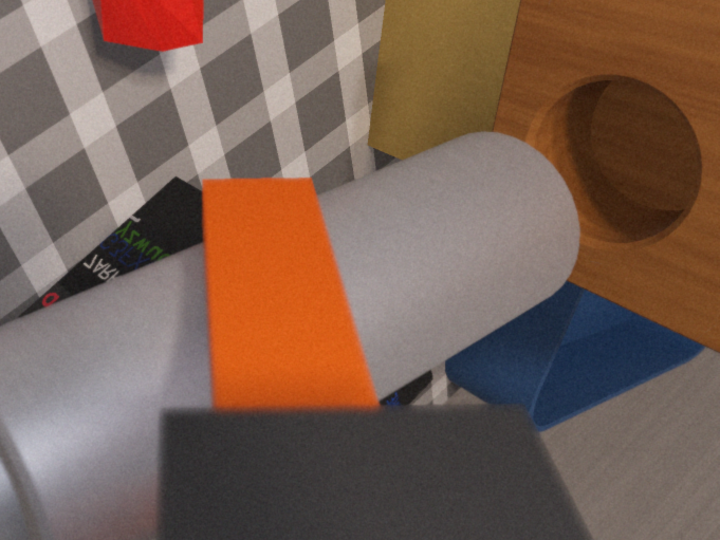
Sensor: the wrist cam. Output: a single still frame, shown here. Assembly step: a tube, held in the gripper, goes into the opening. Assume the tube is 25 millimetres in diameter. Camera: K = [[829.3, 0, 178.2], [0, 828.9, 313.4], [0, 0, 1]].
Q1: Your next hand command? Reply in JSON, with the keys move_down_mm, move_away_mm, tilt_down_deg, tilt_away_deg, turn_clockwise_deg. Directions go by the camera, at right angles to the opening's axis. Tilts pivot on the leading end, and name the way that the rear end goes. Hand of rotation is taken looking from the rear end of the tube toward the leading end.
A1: {"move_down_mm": 0.0, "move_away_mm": -0.1, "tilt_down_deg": 0, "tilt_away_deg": 0, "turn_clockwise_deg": 0}
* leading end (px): (492, 222)
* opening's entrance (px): (605, 166)
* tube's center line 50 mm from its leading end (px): (206, 367)
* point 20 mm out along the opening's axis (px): (527, 205)
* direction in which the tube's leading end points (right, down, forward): [0.80, -0.36, 0.48]
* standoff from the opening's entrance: 0.0279 m
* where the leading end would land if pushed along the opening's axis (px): (604, 165)
